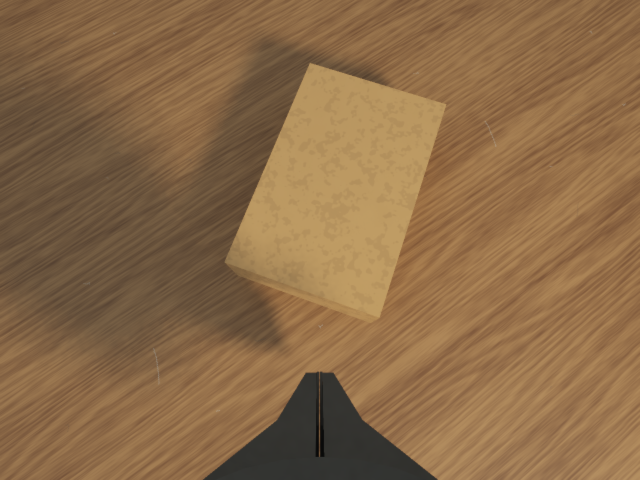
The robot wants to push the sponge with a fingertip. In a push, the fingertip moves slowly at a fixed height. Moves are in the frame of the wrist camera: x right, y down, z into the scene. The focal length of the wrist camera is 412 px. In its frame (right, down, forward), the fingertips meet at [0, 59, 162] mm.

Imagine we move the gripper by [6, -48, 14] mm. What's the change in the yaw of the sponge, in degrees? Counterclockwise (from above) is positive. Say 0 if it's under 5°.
0
